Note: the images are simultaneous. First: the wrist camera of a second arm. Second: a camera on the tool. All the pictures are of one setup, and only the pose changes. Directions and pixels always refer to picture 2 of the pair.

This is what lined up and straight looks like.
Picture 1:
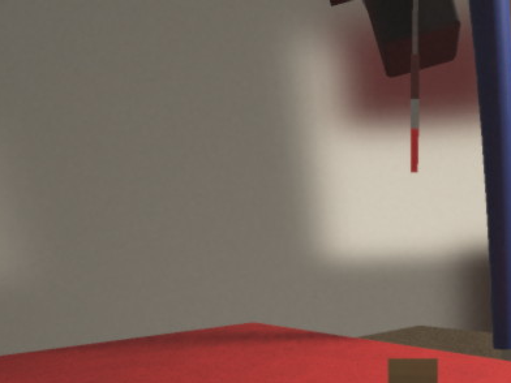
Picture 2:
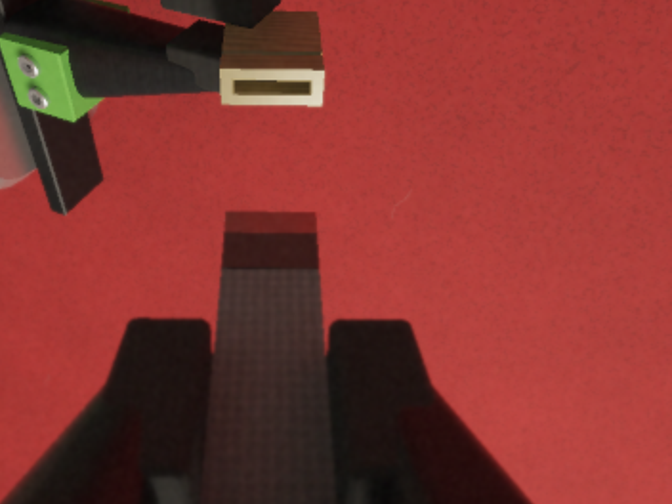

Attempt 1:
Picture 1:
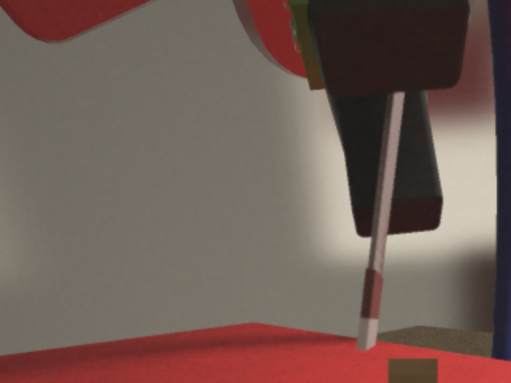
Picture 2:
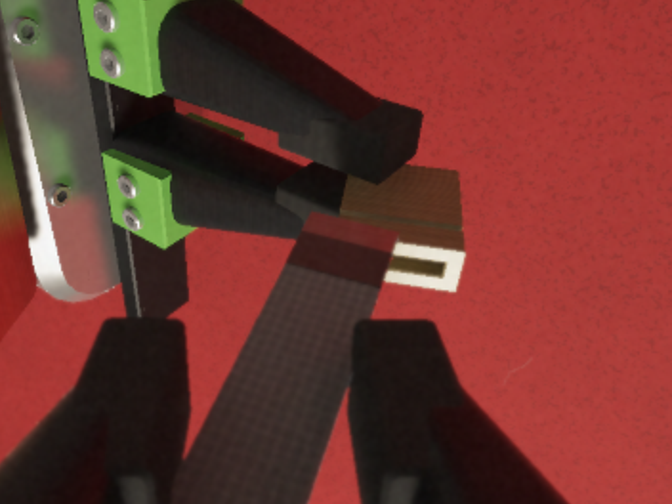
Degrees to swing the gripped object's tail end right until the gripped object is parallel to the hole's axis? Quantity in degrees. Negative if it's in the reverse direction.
9.2

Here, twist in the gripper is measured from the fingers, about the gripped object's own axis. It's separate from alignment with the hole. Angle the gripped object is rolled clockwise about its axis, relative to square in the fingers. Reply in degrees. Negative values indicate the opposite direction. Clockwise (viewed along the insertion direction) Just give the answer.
-1.4

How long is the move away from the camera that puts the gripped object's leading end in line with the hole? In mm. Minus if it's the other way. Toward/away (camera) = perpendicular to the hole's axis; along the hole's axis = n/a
6.7
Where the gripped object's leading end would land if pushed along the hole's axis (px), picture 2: [355, 218]
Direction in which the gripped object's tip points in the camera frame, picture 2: [0.35, -0.64, 0.69]

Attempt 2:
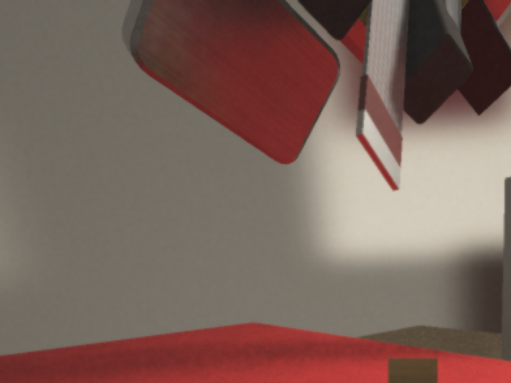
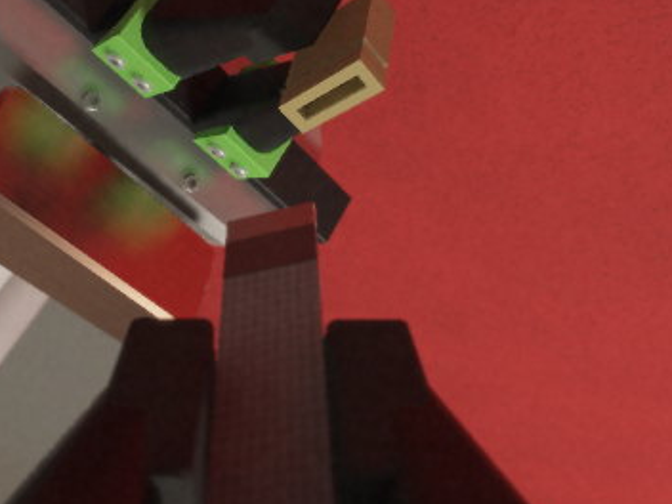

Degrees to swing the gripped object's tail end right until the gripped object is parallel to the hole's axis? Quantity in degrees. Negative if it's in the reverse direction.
-10.3

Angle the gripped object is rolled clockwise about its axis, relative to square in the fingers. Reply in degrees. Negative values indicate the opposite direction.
-18.3

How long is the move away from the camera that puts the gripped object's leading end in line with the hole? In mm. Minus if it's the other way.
3.4
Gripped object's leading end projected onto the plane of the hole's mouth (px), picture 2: [308, 76]
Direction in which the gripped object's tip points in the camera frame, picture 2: [-0.01, -0.70, 0.72]

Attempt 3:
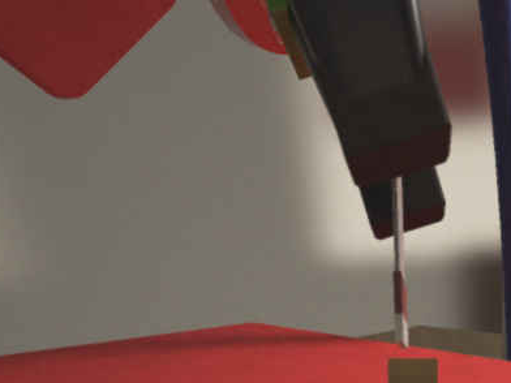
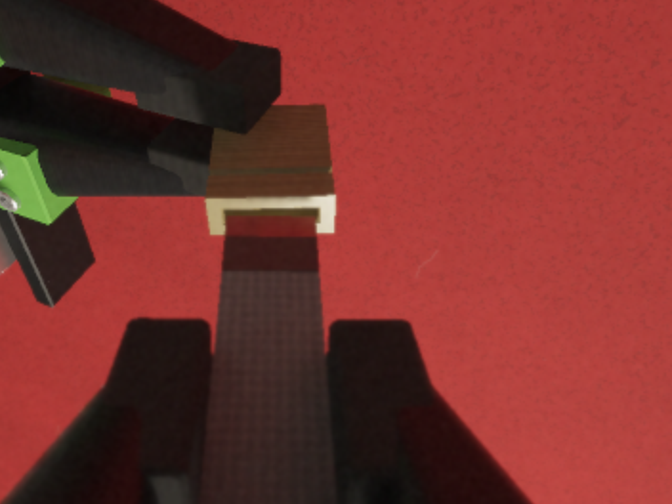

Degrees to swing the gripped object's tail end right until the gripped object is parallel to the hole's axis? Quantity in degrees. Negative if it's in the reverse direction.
0.0

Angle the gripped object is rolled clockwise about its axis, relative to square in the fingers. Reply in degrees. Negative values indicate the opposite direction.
0.0

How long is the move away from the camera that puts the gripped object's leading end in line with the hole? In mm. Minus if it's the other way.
1.7
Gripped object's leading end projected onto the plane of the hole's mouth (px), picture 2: [271, 207]
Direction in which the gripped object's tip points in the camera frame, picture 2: [-0.01, -0.67, 0.74]

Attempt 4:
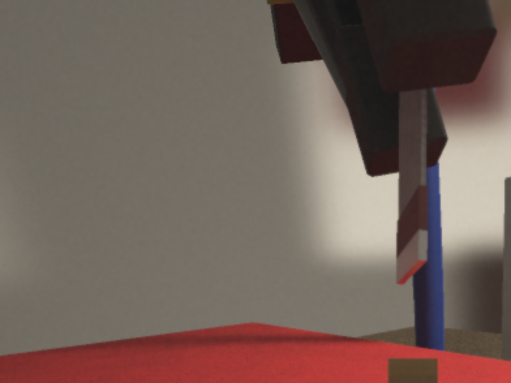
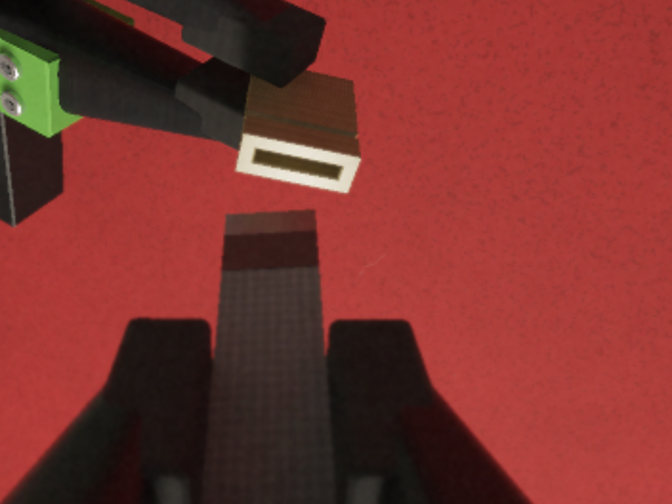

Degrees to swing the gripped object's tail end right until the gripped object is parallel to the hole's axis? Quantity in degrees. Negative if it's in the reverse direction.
-2.6

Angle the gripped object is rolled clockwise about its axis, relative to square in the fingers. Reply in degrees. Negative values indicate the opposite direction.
-5.2

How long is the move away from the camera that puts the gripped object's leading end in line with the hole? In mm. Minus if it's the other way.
1.1
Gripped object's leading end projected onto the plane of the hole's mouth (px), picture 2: [275, 157]
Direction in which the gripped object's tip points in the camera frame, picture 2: [-0.01, -0.70, 0.72]
